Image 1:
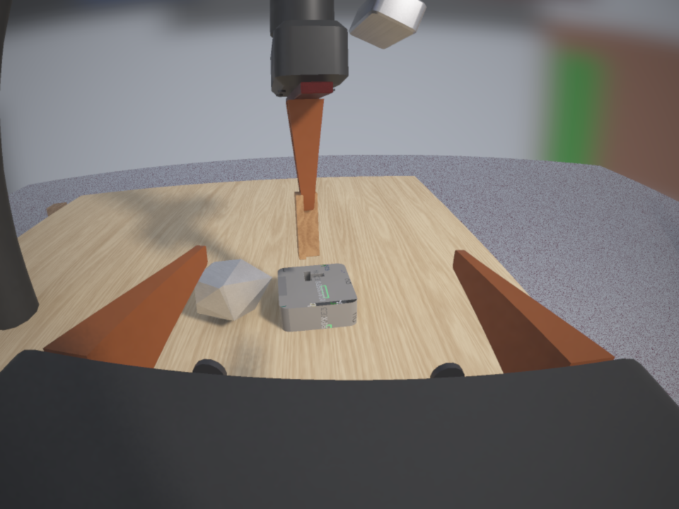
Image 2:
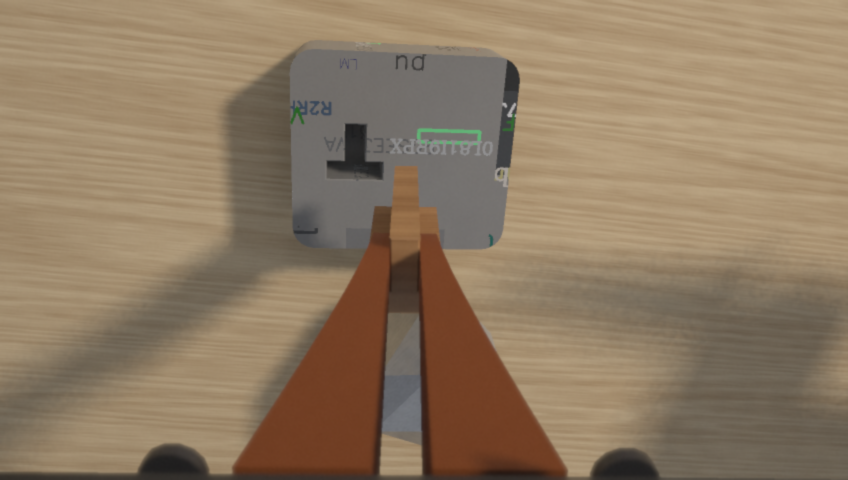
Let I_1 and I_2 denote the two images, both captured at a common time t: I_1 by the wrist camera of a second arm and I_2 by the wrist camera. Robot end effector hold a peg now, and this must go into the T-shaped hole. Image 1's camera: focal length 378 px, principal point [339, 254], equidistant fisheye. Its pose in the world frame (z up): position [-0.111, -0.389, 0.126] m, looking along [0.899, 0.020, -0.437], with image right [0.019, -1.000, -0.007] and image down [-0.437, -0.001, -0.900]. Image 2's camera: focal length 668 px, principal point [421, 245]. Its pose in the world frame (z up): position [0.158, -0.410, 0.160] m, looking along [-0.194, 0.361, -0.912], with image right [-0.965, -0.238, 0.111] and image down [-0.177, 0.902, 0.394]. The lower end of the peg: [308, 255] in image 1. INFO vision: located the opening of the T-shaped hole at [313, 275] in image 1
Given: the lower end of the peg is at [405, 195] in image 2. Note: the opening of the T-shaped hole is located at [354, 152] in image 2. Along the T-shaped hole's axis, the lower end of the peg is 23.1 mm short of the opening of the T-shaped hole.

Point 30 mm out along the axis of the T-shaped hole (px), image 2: [357, 187]
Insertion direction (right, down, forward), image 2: [-0.11, -0.39, 0.91]
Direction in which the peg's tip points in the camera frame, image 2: [-0.02, -0.39, 0.92]
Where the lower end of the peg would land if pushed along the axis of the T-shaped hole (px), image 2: [398, 168]
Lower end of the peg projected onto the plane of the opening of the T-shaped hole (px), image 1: [310, 283]
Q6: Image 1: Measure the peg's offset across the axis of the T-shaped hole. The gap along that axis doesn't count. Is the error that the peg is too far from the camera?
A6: No
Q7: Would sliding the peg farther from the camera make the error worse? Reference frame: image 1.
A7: No
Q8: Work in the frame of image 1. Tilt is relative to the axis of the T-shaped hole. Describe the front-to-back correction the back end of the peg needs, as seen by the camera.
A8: Leaning toward the camera
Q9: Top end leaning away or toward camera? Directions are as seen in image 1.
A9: away
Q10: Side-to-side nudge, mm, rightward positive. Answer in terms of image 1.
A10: 3.1 mm
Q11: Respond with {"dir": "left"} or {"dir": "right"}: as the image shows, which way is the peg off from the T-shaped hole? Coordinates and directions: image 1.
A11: {"dir": "left"}
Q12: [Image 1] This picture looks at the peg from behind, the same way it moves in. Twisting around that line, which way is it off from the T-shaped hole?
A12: Counterclockwise.
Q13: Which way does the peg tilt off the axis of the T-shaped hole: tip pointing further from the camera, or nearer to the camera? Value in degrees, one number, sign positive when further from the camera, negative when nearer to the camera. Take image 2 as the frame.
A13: 1.4
